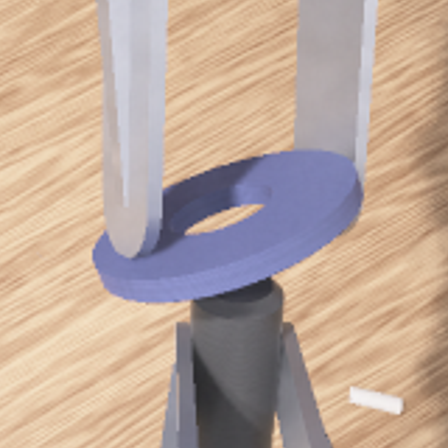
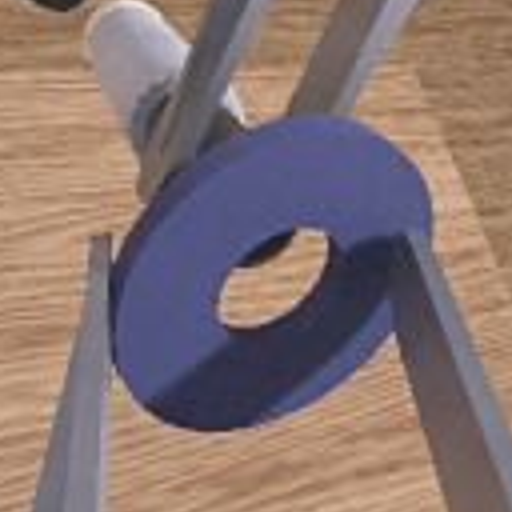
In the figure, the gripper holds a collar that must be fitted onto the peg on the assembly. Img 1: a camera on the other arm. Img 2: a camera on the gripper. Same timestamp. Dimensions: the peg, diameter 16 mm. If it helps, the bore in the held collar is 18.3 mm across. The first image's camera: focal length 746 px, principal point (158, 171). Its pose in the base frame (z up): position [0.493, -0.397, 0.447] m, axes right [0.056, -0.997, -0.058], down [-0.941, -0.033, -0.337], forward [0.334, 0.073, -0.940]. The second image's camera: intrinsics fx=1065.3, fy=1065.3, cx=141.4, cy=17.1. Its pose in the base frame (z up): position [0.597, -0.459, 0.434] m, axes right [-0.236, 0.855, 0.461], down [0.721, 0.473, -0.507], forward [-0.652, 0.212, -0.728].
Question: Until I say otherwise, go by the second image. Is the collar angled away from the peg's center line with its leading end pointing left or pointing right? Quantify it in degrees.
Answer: 15° left
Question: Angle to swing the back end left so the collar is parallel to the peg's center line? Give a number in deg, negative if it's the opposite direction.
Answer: 15
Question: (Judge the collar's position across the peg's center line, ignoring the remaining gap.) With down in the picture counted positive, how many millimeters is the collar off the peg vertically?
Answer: 3.7 mm
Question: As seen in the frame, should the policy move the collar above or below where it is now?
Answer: Above
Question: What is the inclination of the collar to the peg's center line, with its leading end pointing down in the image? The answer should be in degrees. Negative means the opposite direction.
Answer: -15
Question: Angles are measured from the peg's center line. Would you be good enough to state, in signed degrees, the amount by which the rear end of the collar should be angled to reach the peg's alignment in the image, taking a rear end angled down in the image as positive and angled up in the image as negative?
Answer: -15°
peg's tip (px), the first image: (238, 282)
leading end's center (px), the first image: (228, 229)
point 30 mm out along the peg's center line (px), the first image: (246, 116)
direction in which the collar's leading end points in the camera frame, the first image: [0.35, 0.90, 0.27]
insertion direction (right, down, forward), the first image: [0.00, 0.91, 0.41]
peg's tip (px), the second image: (249, 219)
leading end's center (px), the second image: (266, 269)
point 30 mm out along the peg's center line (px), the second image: (317, 315)
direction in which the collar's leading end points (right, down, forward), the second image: [-0.40, -0.41, 0.82]
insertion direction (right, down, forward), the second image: [-0.15, -0.17, 0.97]
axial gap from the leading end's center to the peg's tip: 8.6 mm
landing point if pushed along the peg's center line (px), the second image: (250, 244)
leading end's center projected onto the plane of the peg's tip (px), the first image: (226, 272)
